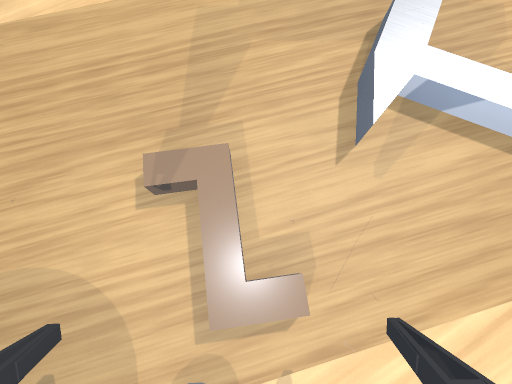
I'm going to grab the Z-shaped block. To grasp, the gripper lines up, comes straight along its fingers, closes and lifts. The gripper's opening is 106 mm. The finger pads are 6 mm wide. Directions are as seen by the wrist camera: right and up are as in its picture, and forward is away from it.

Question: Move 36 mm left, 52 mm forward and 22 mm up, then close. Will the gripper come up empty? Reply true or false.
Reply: false

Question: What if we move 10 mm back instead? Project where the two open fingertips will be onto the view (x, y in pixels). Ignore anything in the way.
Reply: (35, 349) and (403, 342)

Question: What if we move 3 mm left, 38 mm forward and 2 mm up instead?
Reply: (113, 285) and (341, 281)

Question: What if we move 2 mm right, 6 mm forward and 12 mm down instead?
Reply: (80, 357) and (383, 351)
